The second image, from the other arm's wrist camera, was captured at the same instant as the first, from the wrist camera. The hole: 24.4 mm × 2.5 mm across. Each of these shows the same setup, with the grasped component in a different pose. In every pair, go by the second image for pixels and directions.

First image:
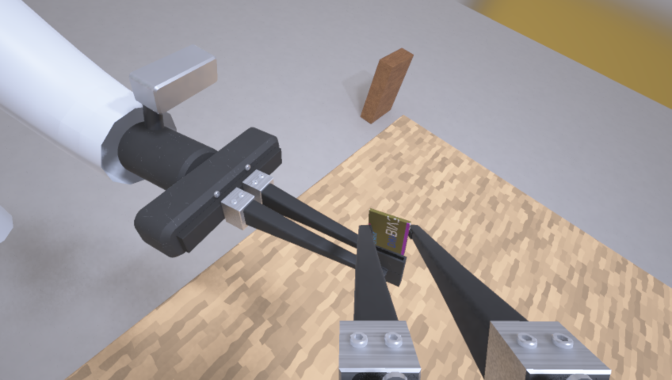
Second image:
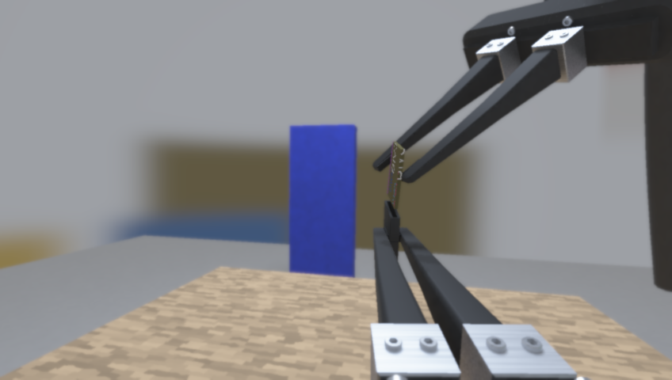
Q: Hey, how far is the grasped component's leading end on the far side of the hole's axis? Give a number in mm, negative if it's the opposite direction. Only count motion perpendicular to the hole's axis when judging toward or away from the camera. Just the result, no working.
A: 0
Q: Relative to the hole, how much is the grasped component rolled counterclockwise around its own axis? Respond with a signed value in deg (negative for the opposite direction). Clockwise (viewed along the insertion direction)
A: +1
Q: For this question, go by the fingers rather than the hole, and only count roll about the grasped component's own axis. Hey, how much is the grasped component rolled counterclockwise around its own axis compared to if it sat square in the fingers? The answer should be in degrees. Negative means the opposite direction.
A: -25
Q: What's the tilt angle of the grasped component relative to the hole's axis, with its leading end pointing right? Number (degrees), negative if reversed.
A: -4
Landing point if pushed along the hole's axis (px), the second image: (391, 208)

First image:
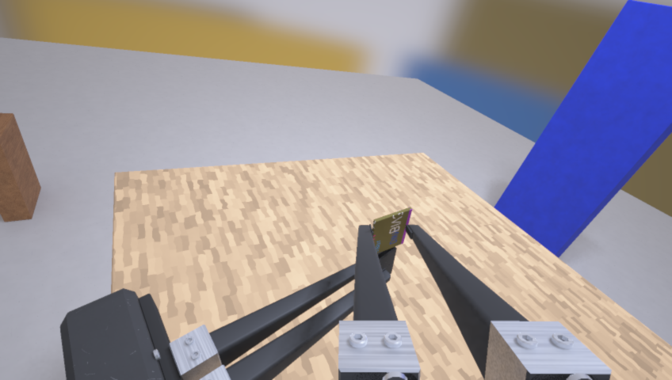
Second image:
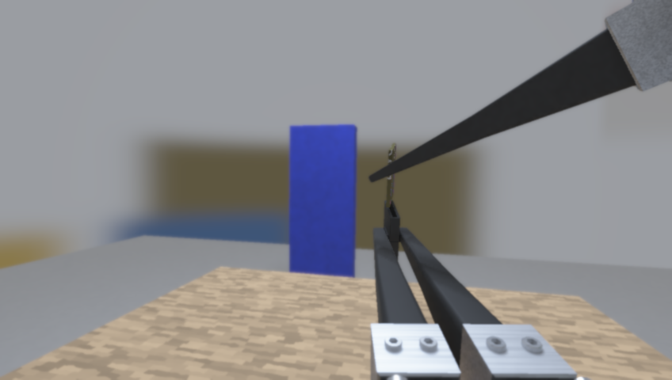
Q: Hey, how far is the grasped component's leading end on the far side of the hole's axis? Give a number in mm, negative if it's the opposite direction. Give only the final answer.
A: +6
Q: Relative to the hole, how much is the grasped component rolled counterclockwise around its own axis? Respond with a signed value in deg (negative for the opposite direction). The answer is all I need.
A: -14
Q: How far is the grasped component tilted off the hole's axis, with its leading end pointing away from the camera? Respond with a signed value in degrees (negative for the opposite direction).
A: -1
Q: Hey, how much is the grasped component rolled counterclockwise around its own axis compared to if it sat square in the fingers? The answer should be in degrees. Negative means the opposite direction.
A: +25
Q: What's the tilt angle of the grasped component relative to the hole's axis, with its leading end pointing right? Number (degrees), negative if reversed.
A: -1
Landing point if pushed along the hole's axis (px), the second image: (389, 204)

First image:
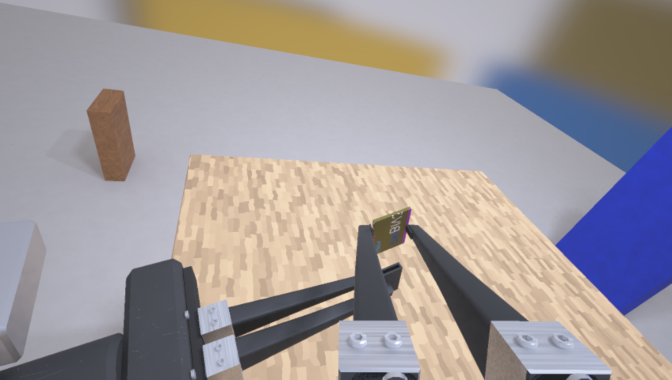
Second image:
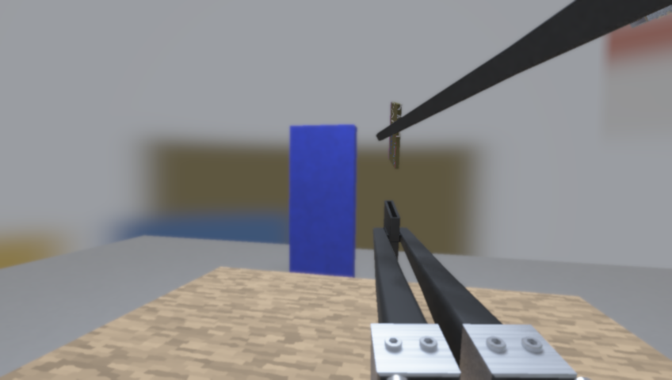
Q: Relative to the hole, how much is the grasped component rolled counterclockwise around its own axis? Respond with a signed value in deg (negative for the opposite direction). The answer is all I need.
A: 0
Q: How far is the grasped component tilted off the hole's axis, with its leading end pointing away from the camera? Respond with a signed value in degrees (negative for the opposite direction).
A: 0
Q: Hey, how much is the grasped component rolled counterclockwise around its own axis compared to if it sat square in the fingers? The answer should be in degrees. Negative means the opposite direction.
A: +25
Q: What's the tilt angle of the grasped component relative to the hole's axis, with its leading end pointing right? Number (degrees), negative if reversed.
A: 0
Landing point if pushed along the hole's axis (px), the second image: (391, 208)

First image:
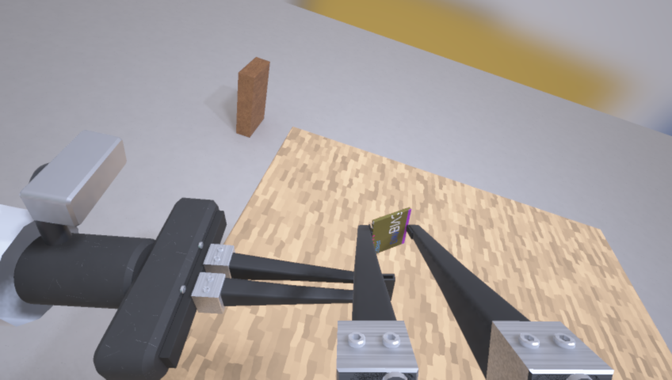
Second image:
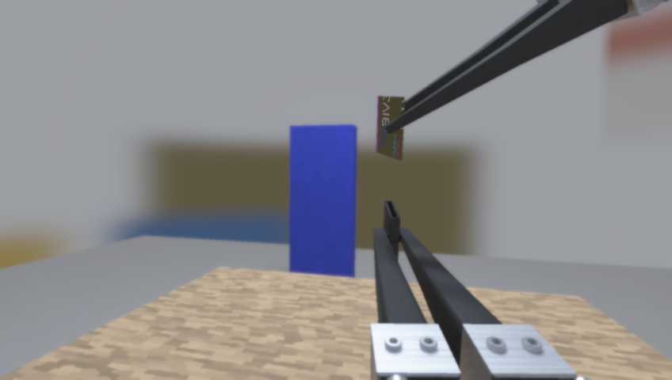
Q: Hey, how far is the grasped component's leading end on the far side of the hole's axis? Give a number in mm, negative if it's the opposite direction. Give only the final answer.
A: +5
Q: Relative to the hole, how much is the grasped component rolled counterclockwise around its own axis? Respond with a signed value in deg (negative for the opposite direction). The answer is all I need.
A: +24
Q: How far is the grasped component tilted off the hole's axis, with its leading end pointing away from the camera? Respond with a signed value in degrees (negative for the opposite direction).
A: 0
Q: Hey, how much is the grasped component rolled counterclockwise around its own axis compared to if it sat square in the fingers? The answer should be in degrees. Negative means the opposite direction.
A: +24
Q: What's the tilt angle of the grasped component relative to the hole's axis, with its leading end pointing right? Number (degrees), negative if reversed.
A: 0
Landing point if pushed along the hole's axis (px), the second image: (386, 205)

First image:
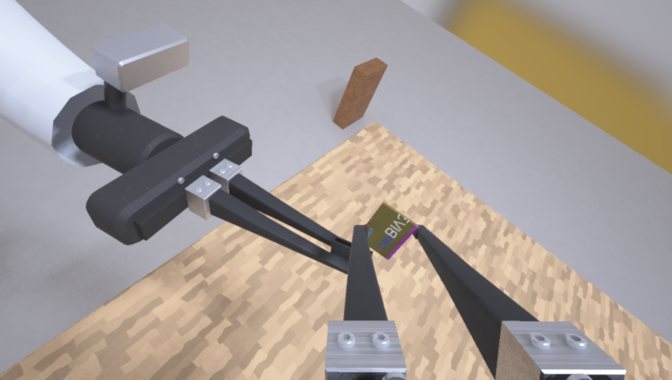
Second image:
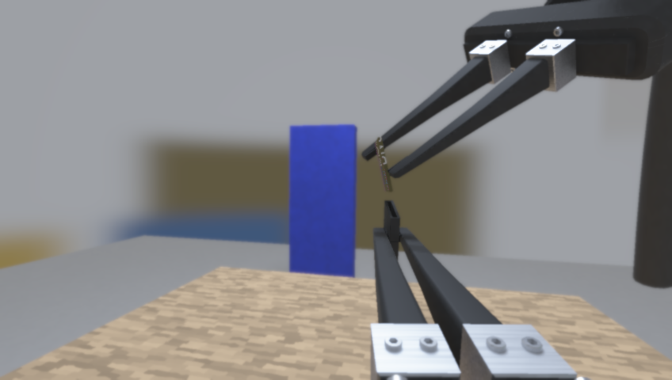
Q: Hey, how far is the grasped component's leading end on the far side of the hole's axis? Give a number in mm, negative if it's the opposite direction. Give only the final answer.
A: +13
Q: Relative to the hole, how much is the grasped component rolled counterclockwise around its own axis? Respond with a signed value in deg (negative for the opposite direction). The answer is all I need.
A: 0
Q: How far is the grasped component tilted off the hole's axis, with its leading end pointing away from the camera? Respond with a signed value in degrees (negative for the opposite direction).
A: -16
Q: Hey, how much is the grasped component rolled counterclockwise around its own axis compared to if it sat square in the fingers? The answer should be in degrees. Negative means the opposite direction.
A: -23
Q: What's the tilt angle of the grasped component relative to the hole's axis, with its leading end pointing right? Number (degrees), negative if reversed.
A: +14
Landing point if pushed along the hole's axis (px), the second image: (388, 200)

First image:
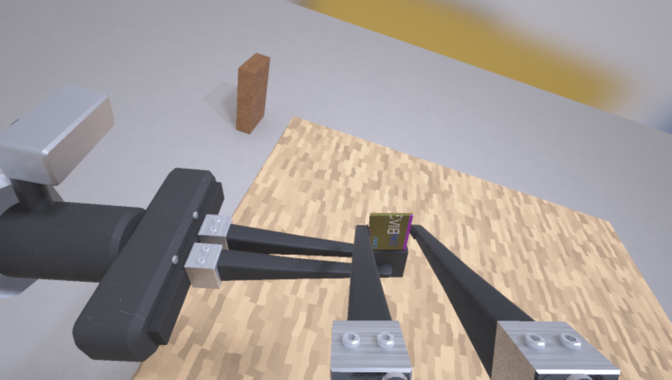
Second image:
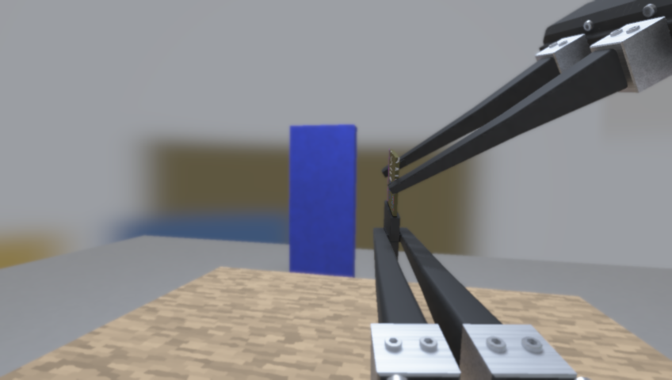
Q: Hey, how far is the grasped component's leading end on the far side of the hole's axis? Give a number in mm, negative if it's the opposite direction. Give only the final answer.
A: 0
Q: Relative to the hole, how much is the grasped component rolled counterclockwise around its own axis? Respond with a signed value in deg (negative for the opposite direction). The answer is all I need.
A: 0
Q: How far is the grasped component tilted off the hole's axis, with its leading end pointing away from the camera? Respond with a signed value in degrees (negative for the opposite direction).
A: 0
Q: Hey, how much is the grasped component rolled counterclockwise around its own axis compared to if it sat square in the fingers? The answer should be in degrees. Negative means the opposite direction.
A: 0
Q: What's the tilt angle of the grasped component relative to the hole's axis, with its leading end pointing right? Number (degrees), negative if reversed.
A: 0
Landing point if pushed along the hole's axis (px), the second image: (391, 208)
